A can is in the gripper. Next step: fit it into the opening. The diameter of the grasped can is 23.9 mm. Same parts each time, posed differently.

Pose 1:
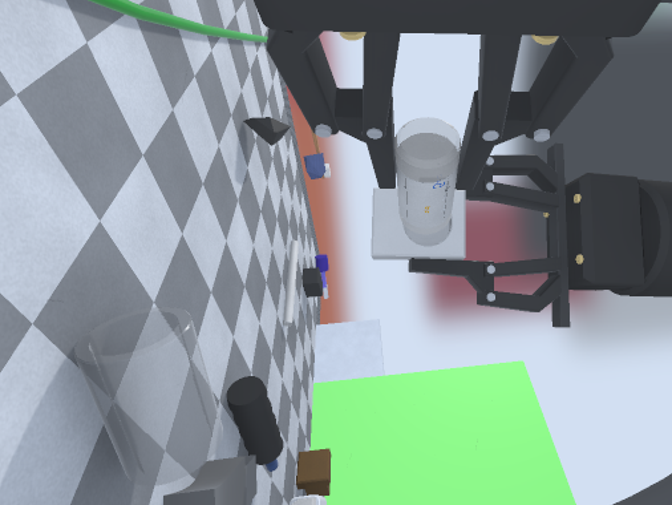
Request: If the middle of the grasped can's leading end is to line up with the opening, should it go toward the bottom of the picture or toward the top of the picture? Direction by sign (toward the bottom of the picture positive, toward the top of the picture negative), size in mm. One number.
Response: -2.5

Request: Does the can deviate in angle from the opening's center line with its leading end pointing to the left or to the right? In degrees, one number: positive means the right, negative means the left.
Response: 2

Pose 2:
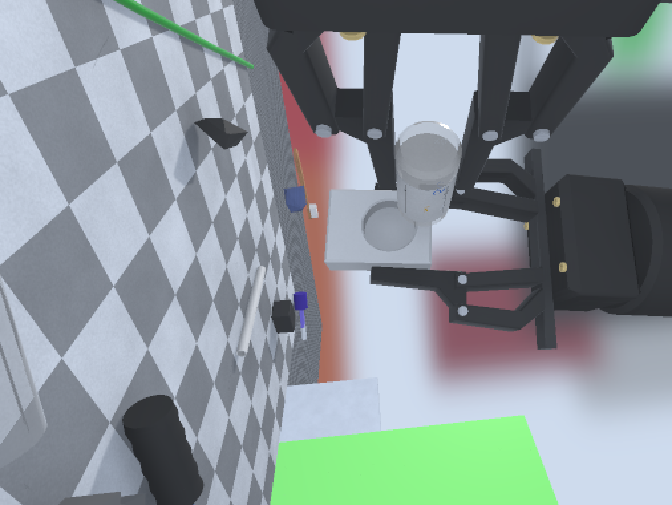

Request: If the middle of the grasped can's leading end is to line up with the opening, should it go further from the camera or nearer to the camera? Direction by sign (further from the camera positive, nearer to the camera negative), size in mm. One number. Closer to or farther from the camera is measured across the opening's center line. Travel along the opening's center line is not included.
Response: -8.6

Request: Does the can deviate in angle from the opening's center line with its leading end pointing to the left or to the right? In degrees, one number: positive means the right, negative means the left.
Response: 0

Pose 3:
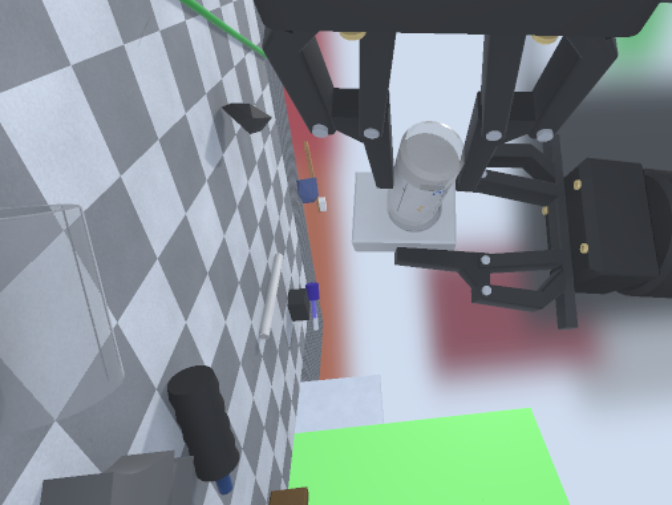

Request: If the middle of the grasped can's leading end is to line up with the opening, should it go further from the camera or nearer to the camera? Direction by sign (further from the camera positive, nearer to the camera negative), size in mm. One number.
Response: 1.1

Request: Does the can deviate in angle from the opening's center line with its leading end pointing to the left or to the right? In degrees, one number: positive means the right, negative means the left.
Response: -9
